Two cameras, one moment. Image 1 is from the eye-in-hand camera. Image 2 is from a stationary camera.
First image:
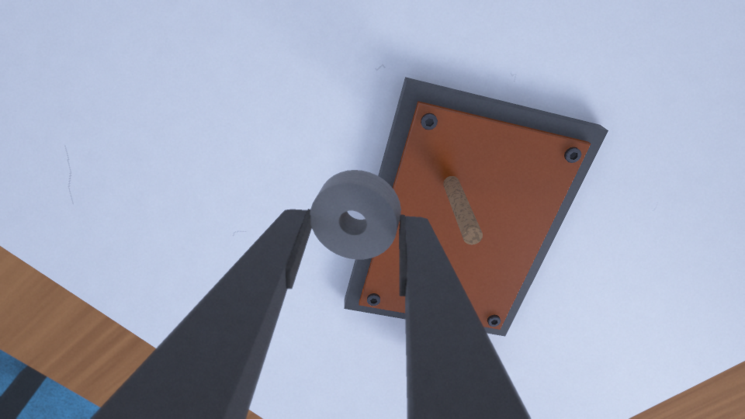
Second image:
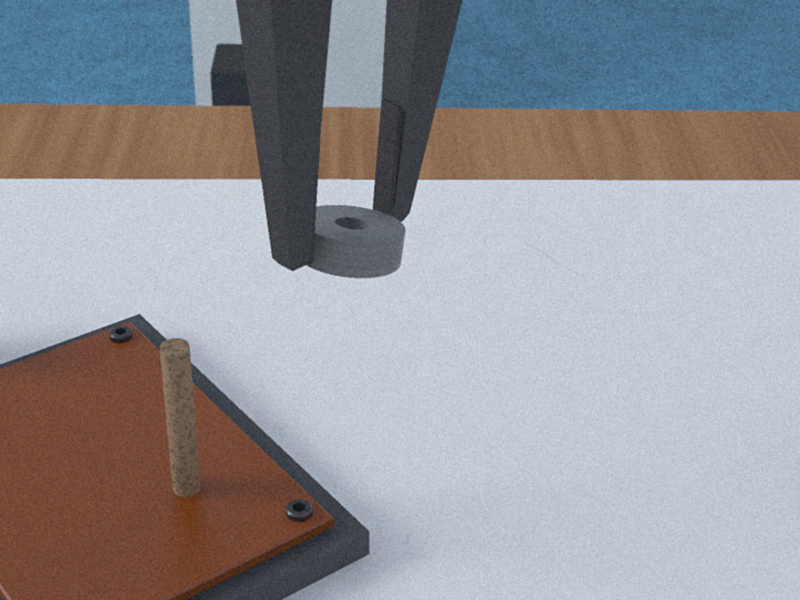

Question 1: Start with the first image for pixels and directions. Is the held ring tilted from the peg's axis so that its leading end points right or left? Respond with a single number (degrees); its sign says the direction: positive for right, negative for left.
12

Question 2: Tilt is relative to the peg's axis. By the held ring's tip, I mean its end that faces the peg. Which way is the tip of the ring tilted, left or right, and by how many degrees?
Right, 12 degrees

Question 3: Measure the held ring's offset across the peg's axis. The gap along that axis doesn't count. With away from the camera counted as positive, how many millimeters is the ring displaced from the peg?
-25 mm

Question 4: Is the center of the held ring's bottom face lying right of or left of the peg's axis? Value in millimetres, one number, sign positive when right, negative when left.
-31

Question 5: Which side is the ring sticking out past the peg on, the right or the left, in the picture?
left
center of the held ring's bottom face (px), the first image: (359, 207)
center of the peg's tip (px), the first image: (472, 236)
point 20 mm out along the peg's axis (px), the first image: (488, 273)
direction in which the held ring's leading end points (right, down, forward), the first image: [0.18, -0.50, 0.85]
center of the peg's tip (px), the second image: (174, 346)
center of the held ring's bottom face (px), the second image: (347, 258)
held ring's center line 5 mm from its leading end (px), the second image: (350, 236)
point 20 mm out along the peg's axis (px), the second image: (167, 266)
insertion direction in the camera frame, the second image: [-0.02, 0.83, 0.55]
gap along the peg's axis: 12 mm
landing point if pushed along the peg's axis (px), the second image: (347, 305)
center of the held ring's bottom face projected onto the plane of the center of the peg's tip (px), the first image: (359, 188)

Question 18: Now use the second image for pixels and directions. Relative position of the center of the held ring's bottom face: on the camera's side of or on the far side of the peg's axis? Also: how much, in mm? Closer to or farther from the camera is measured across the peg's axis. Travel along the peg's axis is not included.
13 mm to the far side
